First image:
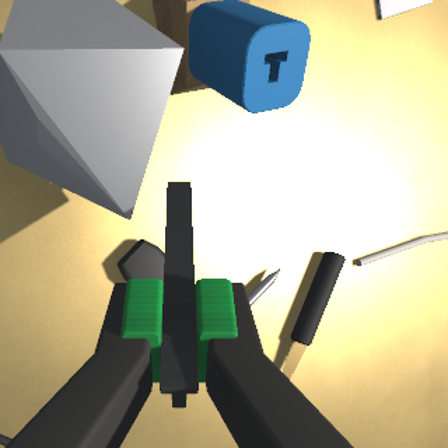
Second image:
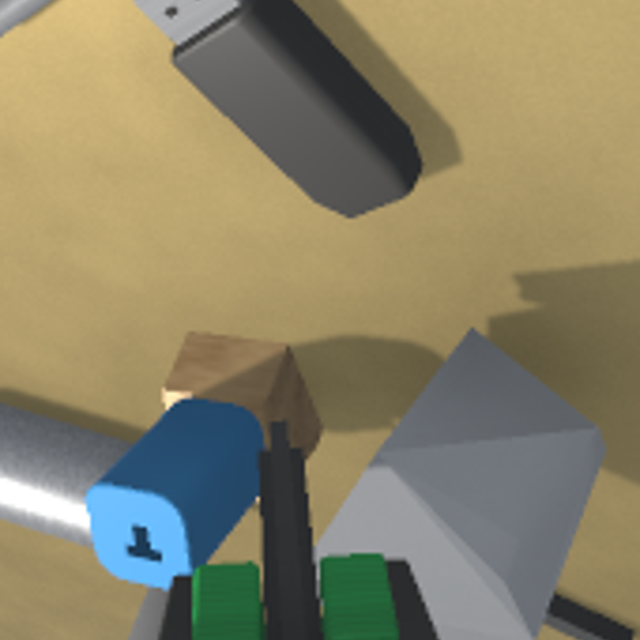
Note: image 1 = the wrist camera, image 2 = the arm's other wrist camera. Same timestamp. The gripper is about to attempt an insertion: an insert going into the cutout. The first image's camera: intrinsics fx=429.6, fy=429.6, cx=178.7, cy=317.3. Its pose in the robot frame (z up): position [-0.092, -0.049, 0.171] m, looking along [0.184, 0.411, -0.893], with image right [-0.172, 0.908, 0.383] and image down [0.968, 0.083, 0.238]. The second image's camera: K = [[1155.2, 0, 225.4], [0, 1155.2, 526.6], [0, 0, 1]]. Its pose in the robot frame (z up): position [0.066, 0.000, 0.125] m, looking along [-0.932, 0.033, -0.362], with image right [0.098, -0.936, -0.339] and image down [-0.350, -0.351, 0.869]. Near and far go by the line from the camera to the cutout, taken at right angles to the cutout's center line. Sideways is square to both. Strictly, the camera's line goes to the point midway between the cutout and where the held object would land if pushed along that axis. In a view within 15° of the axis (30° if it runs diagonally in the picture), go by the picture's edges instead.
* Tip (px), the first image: (179, 191)
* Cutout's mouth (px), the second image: (142, 542)
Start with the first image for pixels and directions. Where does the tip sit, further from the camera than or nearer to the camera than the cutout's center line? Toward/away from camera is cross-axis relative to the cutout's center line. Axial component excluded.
Nearer
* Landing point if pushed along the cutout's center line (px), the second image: (285, 432)
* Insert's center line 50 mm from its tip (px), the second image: (293, 627)
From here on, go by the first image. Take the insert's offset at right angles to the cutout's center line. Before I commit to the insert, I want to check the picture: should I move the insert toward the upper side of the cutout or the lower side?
Move it toward the upper side in the picture.
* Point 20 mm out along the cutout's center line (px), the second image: (88, 604)
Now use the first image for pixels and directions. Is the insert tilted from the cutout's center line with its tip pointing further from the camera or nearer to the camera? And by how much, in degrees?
Further, 20°
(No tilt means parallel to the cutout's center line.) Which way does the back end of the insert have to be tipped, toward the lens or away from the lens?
Away from the lens
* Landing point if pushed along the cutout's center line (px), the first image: (175, 187)
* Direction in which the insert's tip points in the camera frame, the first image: [0.00, -0.74, 0.68]
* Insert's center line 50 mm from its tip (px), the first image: (179, 305)
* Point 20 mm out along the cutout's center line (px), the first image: (318, 88)
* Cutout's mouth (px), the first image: (274, 67)
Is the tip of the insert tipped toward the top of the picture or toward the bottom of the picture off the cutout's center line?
Up
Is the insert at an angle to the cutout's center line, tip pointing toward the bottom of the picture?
No
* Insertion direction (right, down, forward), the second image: [0.44, -0.55, 0.71]
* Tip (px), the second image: (279, 439)
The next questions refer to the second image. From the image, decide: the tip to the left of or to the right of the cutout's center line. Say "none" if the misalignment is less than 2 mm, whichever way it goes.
Right
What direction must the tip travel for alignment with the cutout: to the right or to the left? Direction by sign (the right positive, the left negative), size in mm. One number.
-6.8
